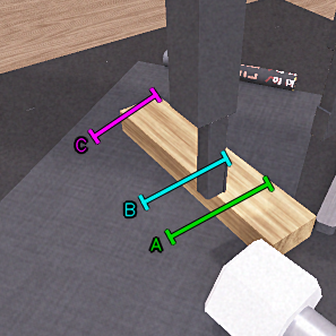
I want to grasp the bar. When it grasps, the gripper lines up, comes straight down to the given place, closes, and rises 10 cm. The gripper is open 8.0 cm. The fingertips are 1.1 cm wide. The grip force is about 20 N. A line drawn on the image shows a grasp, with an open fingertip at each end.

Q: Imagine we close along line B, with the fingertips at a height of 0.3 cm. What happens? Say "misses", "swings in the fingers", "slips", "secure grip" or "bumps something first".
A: secure grip
